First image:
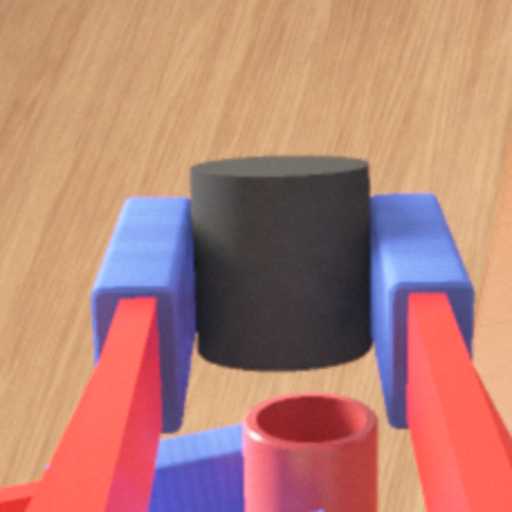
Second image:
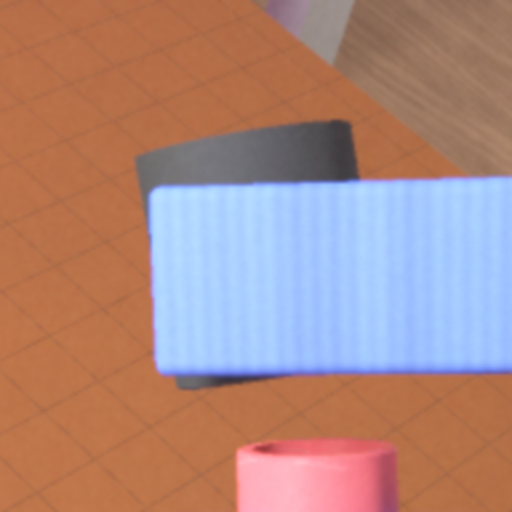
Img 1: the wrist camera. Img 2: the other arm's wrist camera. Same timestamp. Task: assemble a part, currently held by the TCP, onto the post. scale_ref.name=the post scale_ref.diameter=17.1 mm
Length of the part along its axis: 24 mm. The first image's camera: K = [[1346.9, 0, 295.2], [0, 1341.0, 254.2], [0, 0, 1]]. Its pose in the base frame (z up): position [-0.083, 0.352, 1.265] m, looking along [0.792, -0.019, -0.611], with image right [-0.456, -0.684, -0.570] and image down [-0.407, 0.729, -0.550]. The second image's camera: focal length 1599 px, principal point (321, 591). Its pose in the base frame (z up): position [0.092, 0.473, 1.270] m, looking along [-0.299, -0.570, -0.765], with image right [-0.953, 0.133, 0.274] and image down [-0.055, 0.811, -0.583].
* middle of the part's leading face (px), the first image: (284, 349)
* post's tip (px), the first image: (310, 418)
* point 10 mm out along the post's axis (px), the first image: (310, 345)
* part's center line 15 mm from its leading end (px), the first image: (281, 232)
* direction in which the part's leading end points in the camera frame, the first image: [0.03, 0.98, 0.18]
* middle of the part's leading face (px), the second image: (282, 371)
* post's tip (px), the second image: (316, 447)
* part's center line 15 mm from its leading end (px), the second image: (257, 226)
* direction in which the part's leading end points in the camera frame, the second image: [0.17, 0.97, 0.19]
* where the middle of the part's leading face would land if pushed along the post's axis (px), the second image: (285, 450)
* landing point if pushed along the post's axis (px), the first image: (285, 409)

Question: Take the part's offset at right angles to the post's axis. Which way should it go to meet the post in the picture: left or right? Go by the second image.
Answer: Right

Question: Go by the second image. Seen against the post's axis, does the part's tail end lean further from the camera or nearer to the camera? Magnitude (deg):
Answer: 0.8° further

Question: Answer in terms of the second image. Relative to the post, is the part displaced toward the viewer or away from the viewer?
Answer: Toward the viewer

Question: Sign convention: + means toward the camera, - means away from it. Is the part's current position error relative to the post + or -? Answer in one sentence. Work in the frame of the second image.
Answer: The error is +.
